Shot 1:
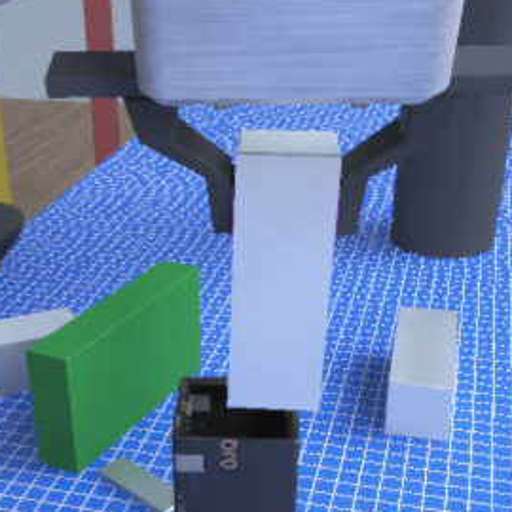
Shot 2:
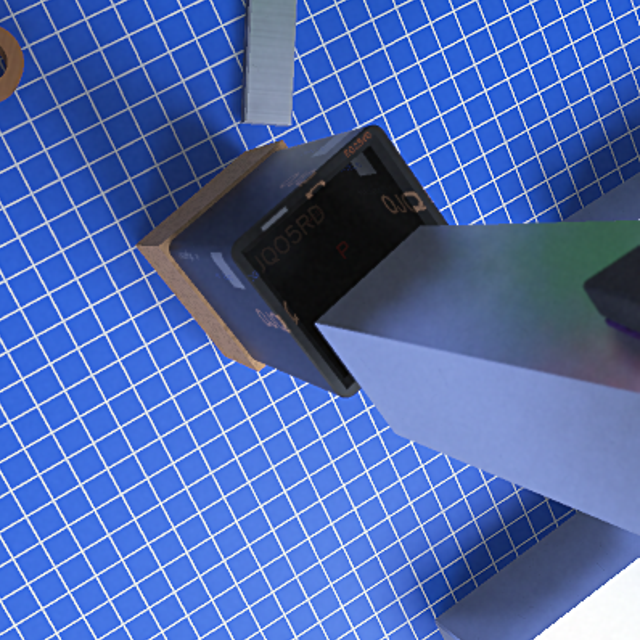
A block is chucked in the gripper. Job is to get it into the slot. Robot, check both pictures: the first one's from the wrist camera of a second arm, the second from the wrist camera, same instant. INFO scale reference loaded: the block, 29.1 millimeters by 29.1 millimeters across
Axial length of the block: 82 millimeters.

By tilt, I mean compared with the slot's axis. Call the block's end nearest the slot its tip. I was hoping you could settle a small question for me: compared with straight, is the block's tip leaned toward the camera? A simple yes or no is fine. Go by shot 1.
Yes

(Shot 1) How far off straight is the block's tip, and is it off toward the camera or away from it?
2°, toward the camera

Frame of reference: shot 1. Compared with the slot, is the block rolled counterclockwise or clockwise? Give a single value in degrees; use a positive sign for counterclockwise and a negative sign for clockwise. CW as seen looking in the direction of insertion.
-1

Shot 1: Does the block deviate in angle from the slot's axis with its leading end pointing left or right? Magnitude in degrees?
left, 2°

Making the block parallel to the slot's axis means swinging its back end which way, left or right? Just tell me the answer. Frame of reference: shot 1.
left

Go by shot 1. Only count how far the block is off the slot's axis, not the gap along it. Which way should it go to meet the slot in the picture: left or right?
Left

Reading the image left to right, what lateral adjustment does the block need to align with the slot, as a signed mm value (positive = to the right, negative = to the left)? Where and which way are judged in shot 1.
-12 mm

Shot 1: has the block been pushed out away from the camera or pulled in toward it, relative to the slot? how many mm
pulled in toward the camera, 5 mm

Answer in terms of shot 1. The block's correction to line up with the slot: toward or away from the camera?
Away
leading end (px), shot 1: (273, 389)
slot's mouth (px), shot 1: (236, 406)
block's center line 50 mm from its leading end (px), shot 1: (281, 245)
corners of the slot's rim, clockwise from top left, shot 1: (189, 380), (286, 382), (288, 435), (182, 433)
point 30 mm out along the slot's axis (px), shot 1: (236, 329)
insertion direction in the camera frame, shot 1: [0.03, 0.85, 0.52]
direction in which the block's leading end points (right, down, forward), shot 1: [0.00, 0.87, 0.49]
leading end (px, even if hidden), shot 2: (405, 330)
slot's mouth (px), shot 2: (360, 263)
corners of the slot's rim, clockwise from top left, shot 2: (250, 252), (373, 143), (463, 272), (347, 379)
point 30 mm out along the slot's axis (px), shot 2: (456, 269)
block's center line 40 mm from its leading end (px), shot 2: (583, 364)
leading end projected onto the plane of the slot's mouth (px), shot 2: (375, 323)
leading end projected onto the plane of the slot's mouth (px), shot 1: (272, 415)

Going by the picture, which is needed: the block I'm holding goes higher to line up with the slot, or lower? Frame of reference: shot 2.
higher
